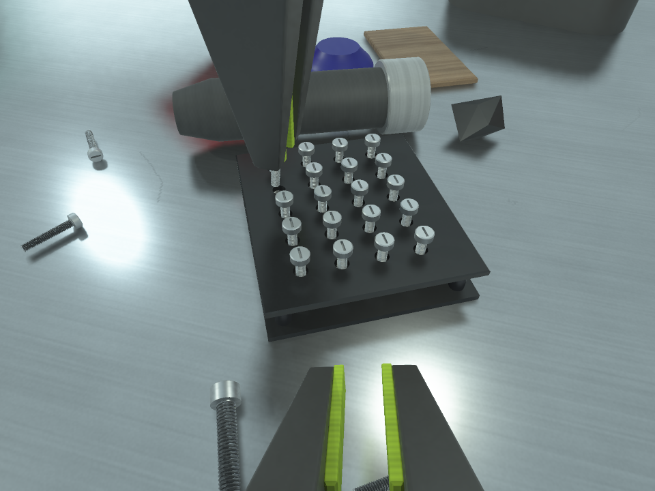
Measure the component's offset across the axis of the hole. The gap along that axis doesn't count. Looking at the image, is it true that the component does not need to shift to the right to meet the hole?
No
